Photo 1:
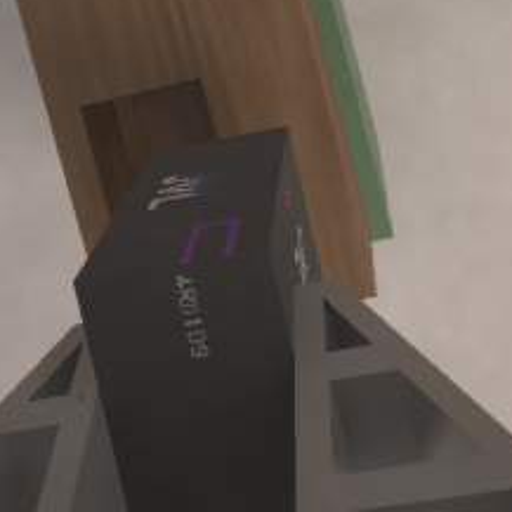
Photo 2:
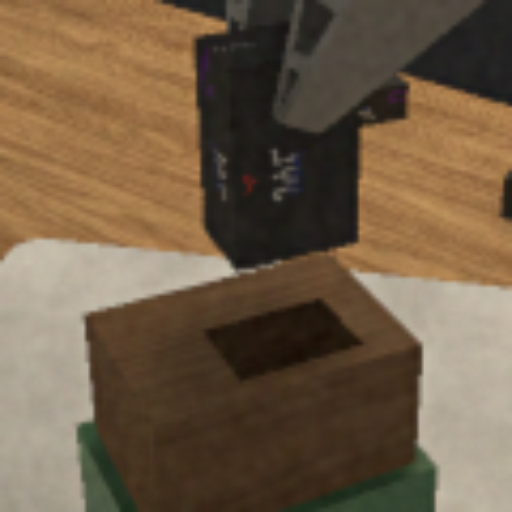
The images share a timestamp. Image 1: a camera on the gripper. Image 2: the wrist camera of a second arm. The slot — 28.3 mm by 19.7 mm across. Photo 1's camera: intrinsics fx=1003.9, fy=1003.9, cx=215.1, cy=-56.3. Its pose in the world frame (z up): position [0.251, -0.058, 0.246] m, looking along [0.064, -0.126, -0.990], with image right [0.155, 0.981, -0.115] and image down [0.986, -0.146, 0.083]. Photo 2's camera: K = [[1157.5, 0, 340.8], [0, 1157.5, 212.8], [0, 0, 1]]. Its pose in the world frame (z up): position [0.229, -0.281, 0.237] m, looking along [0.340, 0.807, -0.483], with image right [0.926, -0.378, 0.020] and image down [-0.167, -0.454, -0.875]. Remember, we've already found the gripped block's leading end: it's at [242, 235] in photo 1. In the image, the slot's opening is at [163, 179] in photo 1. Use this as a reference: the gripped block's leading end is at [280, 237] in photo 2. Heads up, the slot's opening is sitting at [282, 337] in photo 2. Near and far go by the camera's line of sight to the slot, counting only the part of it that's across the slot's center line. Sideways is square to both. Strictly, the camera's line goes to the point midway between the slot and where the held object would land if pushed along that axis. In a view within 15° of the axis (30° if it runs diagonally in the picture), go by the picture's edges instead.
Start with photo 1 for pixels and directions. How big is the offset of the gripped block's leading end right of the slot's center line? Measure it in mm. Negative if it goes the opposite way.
+13.8

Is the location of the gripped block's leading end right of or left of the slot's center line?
Right

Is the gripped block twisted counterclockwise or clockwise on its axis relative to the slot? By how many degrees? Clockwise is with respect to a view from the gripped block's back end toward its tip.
Clockwise, 2°

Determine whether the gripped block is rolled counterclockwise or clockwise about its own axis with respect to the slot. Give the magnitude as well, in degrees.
Clockwise, 2°

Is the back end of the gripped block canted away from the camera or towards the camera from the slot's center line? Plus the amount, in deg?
Towards, 1°

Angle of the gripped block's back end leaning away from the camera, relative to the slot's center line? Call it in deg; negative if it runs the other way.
-1
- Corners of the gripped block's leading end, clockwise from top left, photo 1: [153, 152], [288, 125], [332, 319], [198, 342]
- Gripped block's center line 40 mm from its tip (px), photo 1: [207, 381]
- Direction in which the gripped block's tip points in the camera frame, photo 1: [0.11, -0.07, 0.99]
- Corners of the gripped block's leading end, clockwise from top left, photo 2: [203, 230], [319, 204], [358, 243], [236, 273]
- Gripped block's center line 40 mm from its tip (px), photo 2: [277, 62]
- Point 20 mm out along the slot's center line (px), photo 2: [282, 256]
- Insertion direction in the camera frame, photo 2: [-0.02, 0.88, 0.48]
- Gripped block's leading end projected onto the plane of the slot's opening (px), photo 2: [280, 301]
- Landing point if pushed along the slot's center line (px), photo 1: [252, 196]
